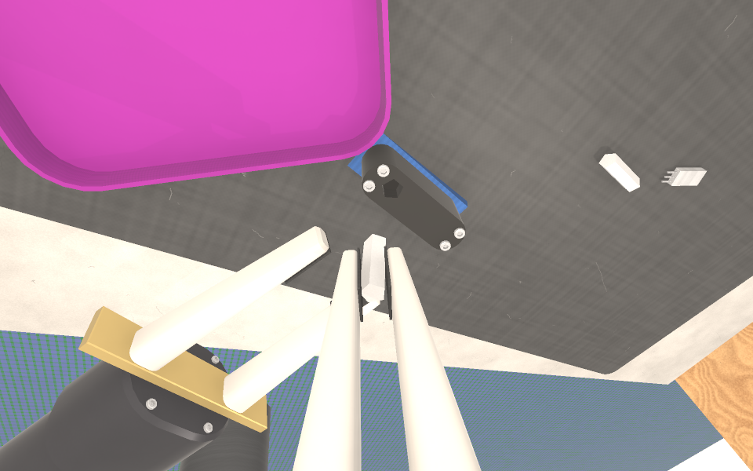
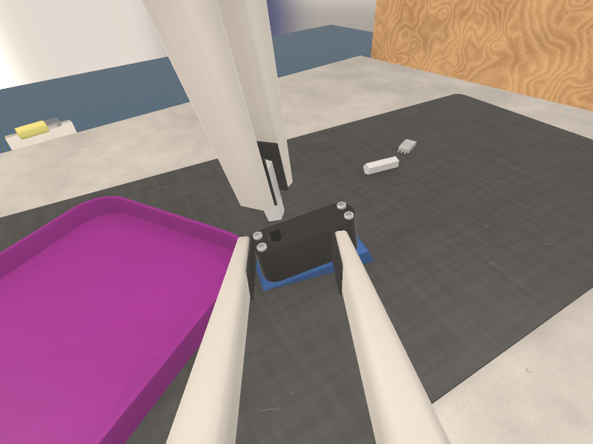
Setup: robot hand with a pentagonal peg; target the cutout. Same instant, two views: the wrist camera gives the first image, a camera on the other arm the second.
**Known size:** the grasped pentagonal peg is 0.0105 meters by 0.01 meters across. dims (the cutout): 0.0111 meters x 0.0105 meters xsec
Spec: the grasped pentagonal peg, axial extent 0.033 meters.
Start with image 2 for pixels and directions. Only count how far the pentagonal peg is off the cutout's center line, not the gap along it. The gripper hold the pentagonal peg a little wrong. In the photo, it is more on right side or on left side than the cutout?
Right side
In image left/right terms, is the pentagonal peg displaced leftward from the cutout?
No
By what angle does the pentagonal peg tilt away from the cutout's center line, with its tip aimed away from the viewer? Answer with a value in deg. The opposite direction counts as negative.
6
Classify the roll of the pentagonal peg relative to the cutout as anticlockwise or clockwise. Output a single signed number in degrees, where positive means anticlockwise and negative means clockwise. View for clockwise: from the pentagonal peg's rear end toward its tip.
21
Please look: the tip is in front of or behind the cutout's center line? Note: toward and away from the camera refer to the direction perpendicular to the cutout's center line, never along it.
In front
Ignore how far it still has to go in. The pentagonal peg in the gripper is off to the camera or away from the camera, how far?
To the camera, 16.0 mm.
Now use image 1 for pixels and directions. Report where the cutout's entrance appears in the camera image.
(392, 189)
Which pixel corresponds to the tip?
(375, 243)
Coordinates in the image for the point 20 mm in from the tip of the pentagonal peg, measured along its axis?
(374, 271)
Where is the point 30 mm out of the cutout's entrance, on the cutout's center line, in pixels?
(397, 218)
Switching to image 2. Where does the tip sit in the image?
(274, 214)
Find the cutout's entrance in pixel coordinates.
(276, 235)
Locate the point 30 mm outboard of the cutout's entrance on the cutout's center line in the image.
(264, 198)
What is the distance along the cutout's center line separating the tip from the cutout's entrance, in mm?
29.8 mm
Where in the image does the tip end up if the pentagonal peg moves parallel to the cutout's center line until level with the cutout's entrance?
(285, 252)
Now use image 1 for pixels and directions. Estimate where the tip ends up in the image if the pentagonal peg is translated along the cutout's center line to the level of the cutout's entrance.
(373, 211)
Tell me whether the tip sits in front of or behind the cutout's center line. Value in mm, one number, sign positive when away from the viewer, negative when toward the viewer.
11.7
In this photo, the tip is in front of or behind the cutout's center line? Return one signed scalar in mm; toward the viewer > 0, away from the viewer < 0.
-11.7
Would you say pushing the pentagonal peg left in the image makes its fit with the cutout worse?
Yes
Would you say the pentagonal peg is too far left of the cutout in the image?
Yes
